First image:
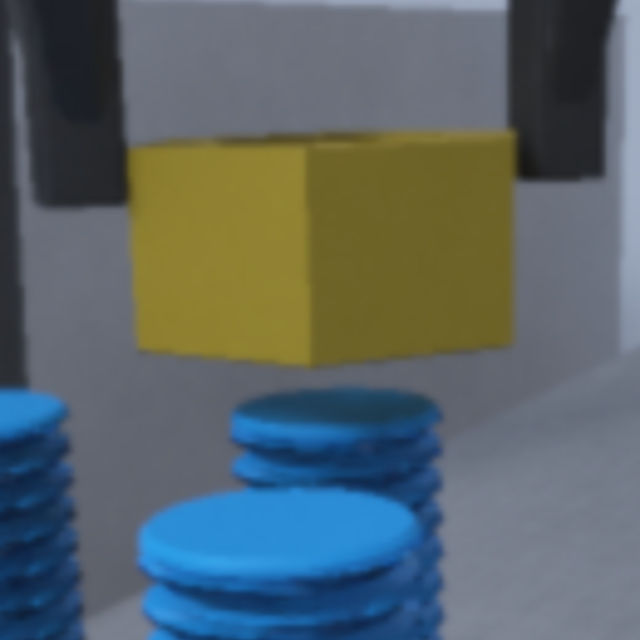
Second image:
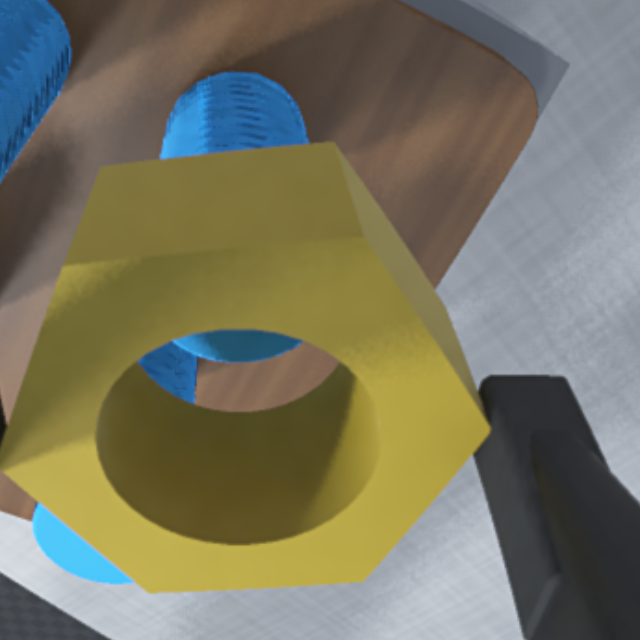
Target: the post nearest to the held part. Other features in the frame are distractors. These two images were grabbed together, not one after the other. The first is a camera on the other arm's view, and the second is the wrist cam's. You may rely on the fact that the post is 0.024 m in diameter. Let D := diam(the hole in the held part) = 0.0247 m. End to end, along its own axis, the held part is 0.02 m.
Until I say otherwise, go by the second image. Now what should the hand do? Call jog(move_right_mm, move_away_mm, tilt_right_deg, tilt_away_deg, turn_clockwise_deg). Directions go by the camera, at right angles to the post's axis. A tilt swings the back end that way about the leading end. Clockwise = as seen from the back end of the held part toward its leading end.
jog(-0.1, 0.1, 0, 0, 0)
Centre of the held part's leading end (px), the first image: [333, 333]
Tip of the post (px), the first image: [335, 405]
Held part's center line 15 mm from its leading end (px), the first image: [329, 191]
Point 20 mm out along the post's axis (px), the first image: [330, 219]
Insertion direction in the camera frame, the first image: [0.03, 0.96, 0.28]
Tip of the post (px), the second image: [237, 284]
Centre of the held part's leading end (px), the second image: [238, 321]
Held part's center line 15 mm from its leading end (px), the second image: [238, 410]
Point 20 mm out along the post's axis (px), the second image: [237, 391]
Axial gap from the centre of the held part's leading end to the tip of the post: 8.0 mm
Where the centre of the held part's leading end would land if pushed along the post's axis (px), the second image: [238, 283]
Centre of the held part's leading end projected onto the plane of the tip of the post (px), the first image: [335, 405]
